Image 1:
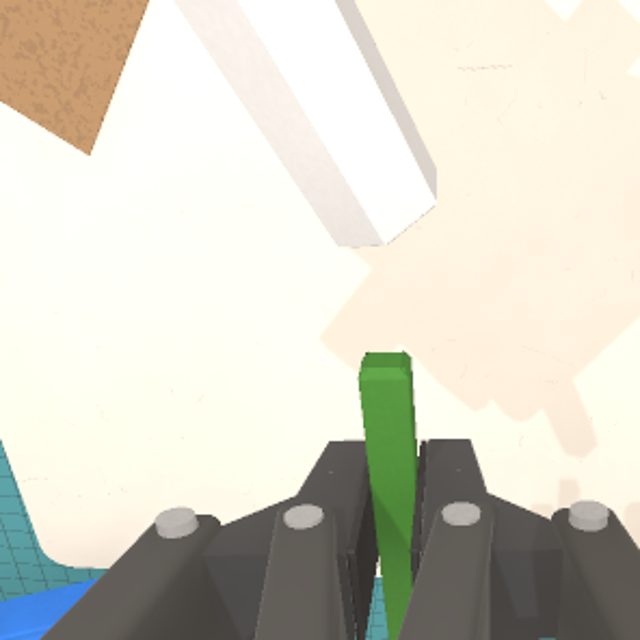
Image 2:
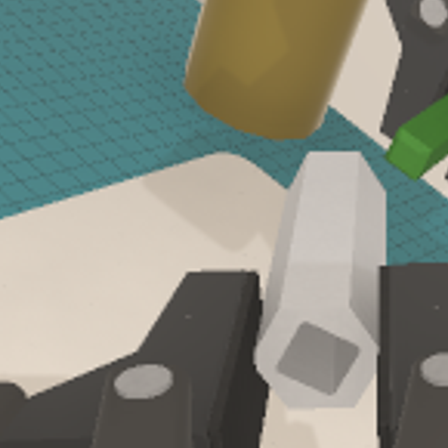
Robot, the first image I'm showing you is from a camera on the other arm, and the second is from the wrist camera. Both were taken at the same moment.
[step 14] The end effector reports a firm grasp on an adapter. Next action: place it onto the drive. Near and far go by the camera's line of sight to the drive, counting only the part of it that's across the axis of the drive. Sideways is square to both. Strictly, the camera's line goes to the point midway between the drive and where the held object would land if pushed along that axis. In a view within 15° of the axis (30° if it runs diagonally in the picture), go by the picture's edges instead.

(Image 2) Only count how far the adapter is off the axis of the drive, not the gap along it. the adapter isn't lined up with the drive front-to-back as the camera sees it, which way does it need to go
forward, toward the camera
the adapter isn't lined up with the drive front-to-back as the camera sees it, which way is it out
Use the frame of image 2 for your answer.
back, away from the camera
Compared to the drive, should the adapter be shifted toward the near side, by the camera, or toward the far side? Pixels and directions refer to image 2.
Toward the near side, 0.8 mm.
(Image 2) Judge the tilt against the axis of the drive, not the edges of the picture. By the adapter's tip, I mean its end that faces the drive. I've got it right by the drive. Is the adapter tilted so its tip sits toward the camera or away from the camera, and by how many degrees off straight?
Tip away from the camera, 23°
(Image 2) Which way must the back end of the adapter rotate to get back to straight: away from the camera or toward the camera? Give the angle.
Away from the camera, 23°
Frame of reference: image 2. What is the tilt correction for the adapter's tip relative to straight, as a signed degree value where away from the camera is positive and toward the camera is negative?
-23°
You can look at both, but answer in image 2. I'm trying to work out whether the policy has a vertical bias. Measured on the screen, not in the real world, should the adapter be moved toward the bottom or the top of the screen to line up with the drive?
Bottom
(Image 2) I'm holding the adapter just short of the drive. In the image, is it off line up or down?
up
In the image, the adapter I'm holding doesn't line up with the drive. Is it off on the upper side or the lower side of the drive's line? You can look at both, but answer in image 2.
upper
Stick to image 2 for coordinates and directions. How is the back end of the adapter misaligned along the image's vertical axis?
Tilted down
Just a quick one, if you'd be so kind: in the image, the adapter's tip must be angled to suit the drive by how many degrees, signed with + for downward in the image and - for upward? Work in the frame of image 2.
+16°
